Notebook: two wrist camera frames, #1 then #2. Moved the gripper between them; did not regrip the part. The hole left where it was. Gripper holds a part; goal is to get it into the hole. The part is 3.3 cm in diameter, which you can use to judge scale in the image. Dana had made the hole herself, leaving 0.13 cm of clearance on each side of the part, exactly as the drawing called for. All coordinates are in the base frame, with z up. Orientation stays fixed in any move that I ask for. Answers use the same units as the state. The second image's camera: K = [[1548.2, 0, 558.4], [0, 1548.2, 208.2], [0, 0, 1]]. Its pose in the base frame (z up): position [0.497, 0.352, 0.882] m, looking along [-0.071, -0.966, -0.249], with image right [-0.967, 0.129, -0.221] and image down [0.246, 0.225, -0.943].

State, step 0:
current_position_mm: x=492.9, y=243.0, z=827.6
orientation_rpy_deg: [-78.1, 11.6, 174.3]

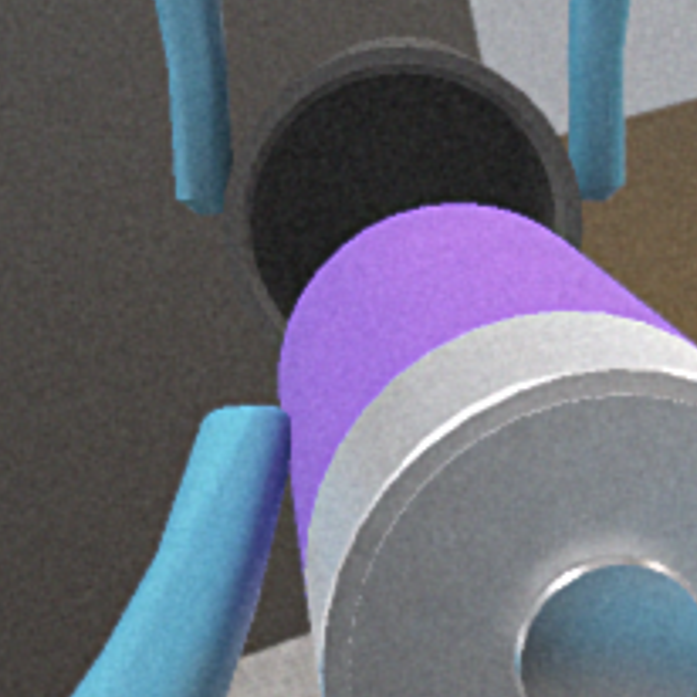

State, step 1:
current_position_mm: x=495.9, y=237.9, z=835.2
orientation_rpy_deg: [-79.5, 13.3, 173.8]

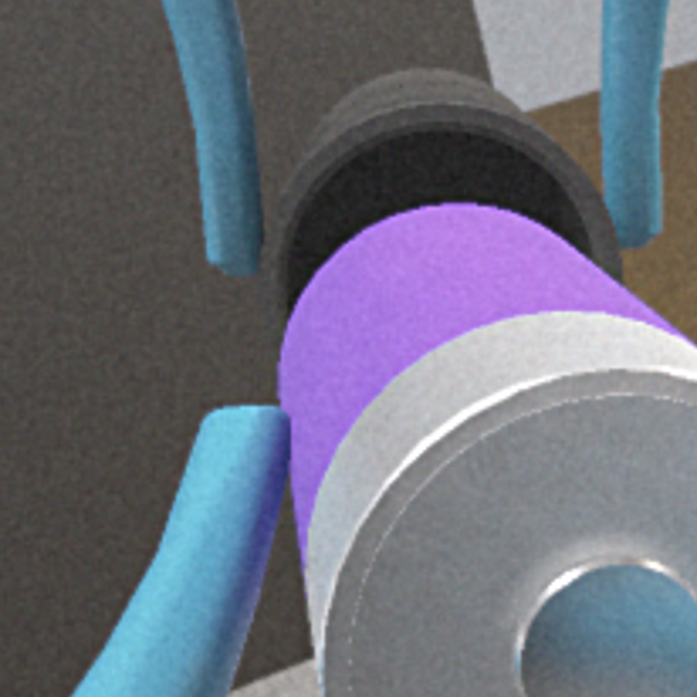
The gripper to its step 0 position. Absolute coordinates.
x=492.9, y=243.0, z=827.6
